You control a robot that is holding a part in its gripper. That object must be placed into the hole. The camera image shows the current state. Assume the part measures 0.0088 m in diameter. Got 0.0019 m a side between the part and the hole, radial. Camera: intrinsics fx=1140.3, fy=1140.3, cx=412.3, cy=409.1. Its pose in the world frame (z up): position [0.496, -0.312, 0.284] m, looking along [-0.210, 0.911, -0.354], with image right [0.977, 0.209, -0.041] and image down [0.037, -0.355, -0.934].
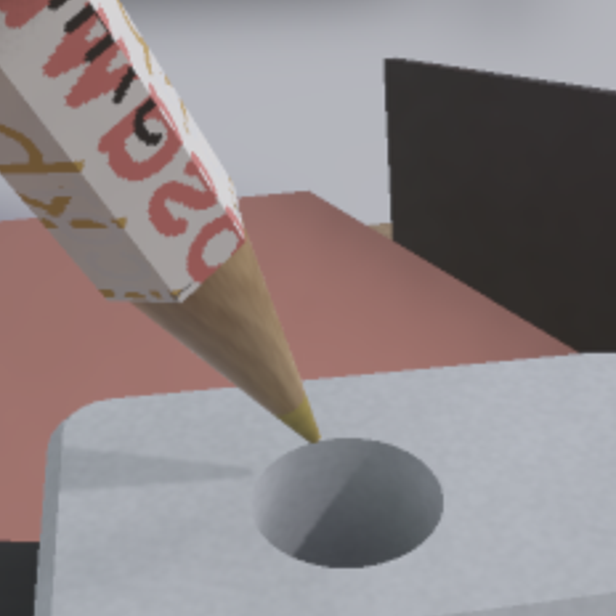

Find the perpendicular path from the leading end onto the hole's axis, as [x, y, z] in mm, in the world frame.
[2.3, -0.4, -0.4]
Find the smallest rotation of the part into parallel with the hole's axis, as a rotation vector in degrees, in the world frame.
[-21, 15, 7]
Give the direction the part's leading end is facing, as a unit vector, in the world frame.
[0.15, 0.59, -0.79]
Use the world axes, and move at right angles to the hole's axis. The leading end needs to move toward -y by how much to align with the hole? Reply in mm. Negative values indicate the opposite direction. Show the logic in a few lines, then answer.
Move to the right ≈ 2.1 mm, along [0.96, 0.28, -0.05]
Move away from the viewer ≈ -1.1 mm, along [-0.26, 0.92, 0.30]
y: 2.1 × 0.28 + -1.1 × 0.92 = -0.4 mm
So: +0.4
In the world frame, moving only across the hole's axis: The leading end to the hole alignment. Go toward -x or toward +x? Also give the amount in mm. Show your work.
Move to the right ≈ 2.1 mm, along [0.96, 0.28, -0.05]
Move away from the viewer ≈ -1.1 mm, along [-0.26, 0.92, 0.30]
x: 2.1 × 0.96 + -1.1 × -0.26 = 2.3 mm
So: 2.3 mm +x
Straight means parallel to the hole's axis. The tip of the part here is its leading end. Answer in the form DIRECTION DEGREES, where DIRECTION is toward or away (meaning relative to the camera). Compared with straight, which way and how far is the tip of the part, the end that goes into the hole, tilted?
away 17
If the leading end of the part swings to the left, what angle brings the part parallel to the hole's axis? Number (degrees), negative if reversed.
+21
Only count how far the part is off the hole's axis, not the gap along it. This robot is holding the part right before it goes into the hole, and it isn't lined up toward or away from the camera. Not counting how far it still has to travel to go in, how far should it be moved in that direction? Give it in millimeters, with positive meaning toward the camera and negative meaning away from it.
+1.1 mm
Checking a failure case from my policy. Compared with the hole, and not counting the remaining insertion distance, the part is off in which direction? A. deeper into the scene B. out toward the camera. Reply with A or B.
A
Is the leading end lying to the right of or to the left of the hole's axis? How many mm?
2.1 mm left
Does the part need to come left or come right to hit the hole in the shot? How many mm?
Right, 2.1 mm
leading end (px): [314, 438]
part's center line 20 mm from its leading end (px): [164, 231]
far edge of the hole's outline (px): [345, 438]
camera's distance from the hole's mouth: 7.5 cm
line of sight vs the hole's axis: 48 degrees
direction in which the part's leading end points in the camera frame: [0.31, 0.54, 0.79]
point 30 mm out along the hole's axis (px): [342, 47]
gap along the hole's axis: 4.3 mm
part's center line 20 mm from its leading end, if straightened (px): [304, 145]
